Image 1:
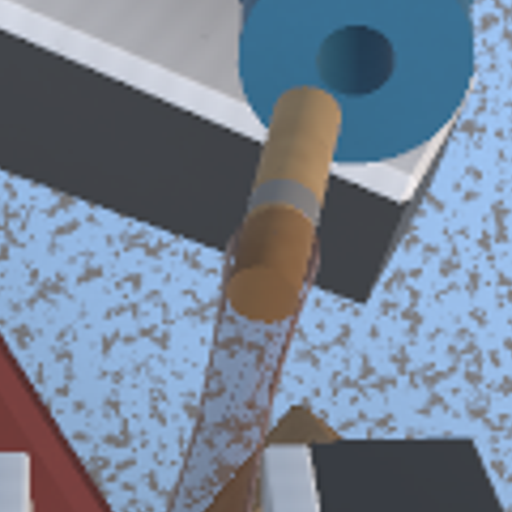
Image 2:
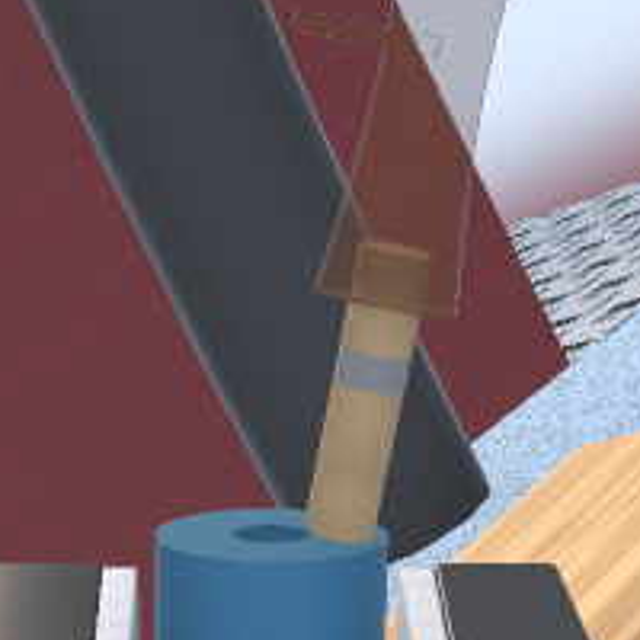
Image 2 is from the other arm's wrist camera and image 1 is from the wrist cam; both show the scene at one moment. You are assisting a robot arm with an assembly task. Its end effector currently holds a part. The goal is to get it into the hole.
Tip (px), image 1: (307, 112)
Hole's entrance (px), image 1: (355, 61)
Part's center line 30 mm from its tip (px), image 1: (222, 456)
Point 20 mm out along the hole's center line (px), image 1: (352, 237)
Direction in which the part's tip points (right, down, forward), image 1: [0.21, -0.72, 0.66]
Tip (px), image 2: (338, 531)
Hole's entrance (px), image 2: (271, 533)
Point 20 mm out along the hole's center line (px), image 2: (273, 195)
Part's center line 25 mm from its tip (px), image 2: (426, 104)
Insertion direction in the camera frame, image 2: [0.00, 0.96, 0.28]
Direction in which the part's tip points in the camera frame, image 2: [-0.17, 0.92, 0.35]
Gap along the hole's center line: 0.5 mm
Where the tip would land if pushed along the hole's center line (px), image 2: (337, 540)
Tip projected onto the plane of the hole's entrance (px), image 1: (308, 108)
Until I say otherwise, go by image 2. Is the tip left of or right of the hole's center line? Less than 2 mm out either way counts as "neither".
Right
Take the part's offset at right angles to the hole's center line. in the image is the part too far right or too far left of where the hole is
too far right
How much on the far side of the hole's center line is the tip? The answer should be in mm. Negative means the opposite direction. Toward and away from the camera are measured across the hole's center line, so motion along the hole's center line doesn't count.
-1.5
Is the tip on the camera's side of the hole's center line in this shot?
Yes
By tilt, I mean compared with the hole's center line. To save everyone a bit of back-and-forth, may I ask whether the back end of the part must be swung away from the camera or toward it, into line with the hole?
Away
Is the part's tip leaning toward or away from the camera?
It's leaning away from the camera.
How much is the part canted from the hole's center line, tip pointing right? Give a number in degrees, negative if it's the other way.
-10
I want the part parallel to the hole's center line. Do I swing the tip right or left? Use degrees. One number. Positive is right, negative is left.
10
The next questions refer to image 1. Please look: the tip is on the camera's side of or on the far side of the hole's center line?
Far side
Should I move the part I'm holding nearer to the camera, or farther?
I should move it nearer.
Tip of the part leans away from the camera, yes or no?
No
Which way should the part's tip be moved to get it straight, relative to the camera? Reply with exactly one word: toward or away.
away
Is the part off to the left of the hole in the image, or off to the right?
It's off to the left.
